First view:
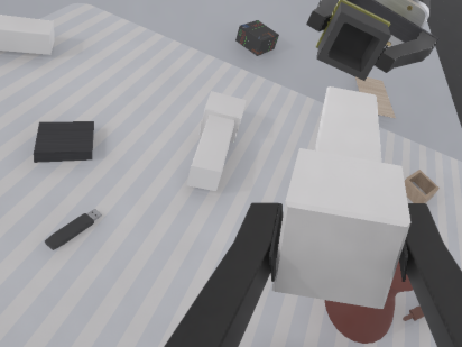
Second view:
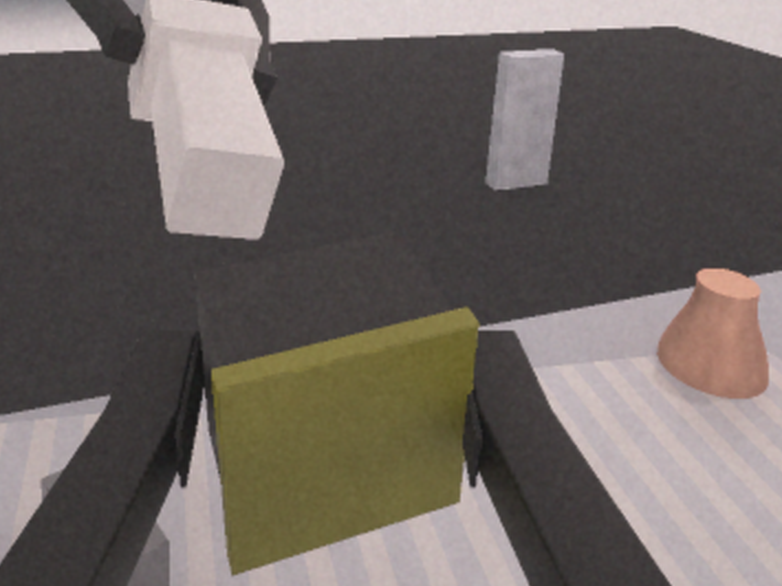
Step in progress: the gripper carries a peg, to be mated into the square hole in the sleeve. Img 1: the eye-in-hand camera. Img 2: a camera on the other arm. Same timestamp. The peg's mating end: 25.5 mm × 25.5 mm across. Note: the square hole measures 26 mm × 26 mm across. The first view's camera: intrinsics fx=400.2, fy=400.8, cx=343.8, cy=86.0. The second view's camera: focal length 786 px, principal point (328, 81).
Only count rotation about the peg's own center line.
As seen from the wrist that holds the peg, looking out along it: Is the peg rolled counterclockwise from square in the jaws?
No

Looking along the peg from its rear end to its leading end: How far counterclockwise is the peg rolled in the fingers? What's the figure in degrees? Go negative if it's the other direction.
-10

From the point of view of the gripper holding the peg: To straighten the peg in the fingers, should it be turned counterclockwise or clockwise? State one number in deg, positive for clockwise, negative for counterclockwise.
-10
